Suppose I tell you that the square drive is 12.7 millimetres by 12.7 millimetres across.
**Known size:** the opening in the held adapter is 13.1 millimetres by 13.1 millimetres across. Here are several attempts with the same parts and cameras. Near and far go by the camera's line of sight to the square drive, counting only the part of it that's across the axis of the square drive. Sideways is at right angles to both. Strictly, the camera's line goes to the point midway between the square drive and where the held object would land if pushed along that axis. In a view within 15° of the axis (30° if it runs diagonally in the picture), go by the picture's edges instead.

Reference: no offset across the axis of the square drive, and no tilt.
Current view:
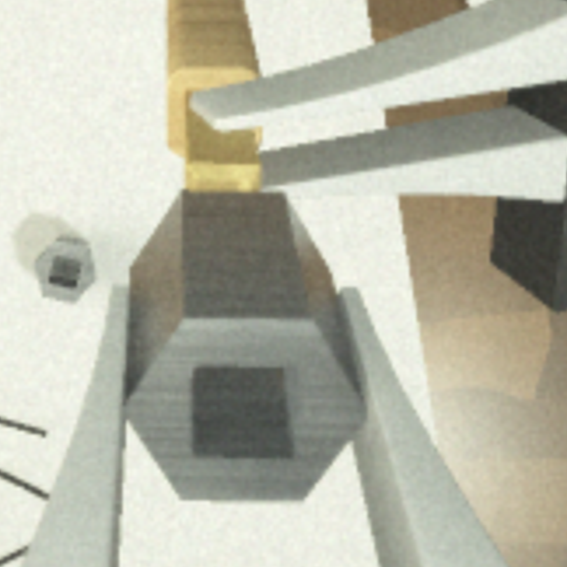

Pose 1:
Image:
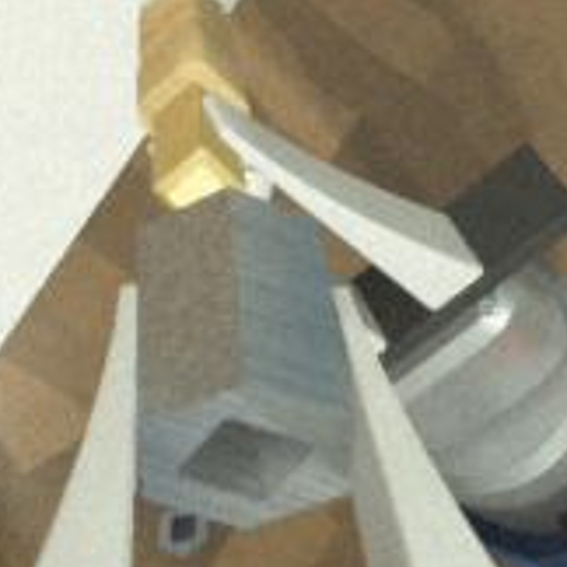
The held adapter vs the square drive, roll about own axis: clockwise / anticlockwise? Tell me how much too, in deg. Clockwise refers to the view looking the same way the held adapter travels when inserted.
anticlockwise, 20°
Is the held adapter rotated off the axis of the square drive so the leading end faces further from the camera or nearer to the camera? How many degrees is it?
nearer, 17°
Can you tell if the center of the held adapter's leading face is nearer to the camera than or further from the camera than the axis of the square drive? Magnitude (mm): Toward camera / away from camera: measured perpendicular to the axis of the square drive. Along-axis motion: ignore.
nearer, 5.0 mm
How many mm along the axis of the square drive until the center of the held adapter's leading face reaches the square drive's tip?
30.5 mm

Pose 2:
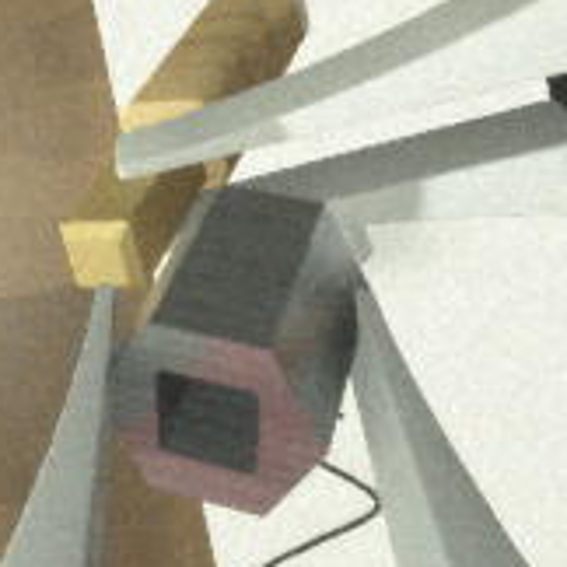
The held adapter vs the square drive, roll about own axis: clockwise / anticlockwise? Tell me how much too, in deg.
clockwise, 15°
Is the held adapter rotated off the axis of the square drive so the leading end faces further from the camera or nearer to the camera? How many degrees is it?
0°
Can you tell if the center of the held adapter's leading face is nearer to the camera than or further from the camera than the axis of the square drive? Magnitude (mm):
nearer, 16.5 mm
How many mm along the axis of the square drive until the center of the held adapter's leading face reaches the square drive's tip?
0.2 mm

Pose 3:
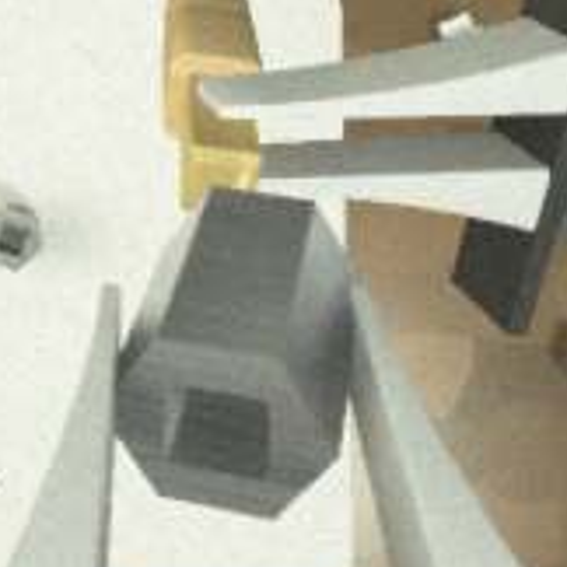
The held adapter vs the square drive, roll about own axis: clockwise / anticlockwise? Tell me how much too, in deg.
anticlockwise, 8°
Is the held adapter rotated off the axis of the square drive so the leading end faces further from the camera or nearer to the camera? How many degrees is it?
nearer, 5°
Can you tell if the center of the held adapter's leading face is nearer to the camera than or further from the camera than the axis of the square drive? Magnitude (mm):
nearer, 0.1 mm
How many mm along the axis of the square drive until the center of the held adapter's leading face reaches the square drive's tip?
25.4 mm

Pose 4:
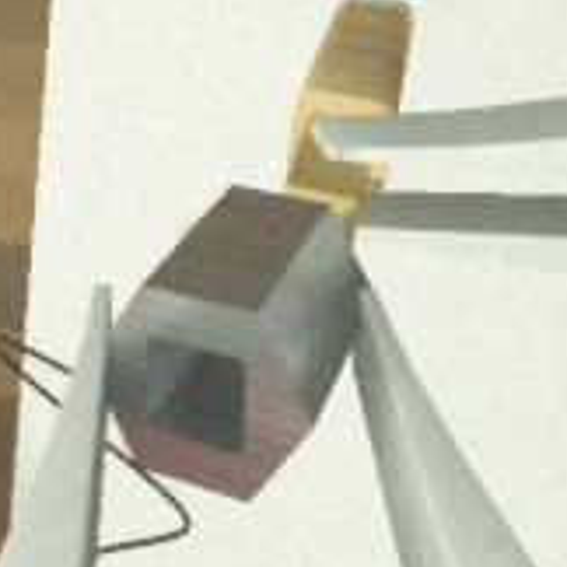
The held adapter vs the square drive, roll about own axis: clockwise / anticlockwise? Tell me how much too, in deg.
anticlockwise, 5°
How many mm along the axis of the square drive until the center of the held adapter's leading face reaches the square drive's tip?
15.5 mm

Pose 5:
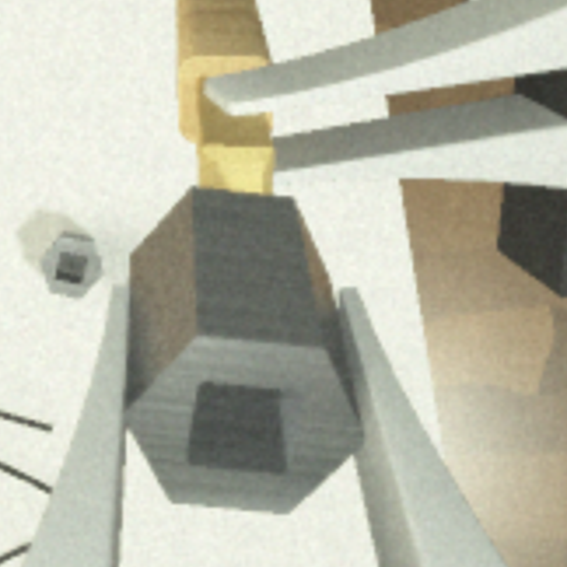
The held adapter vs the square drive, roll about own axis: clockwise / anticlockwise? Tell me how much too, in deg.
clockwise, 7°
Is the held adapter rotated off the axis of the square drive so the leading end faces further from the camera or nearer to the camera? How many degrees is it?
nearer, 5°
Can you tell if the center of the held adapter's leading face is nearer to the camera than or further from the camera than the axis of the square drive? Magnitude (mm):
further, 0.3 mm
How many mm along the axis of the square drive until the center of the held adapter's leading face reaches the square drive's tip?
24.8 mm

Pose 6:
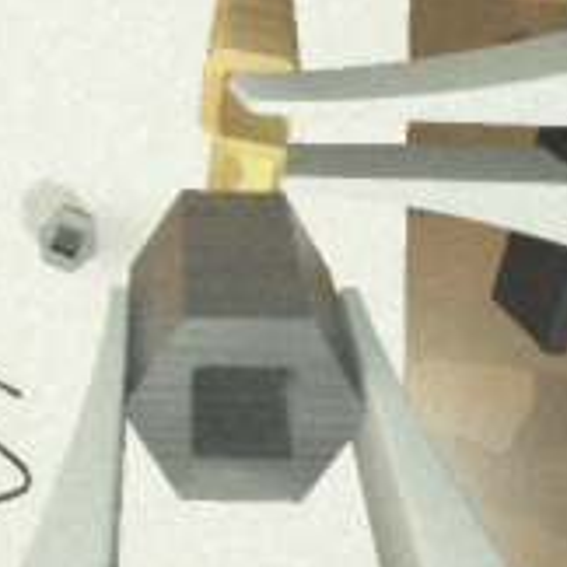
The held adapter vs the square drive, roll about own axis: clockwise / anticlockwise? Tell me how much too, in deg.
anticlockwise, 9°
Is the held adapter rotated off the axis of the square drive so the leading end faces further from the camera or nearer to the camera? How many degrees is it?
0°
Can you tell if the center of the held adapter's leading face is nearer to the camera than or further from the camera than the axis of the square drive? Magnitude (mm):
further, 1.9 mm
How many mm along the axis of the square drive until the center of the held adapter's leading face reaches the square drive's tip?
26.1 mm

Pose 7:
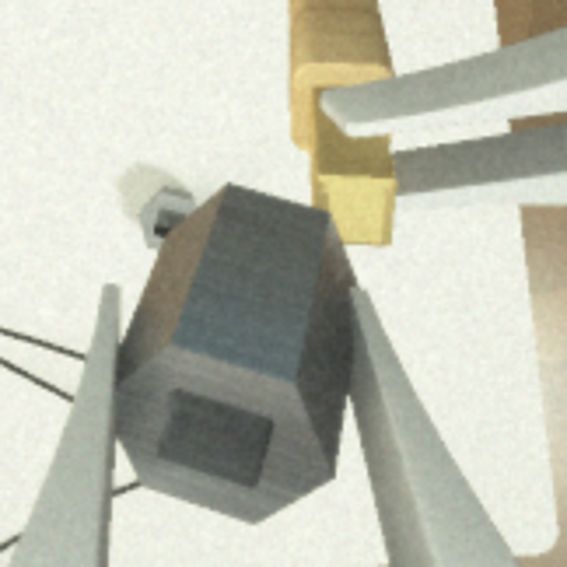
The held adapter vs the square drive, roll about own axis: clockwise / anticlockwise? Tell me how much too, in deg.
clockwise, 9°
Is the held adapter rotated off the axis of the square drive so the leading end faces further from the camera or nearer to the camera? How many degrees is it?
nearer, 6°
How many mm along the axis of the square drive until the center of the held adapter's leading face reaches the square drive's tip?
13.9 mm
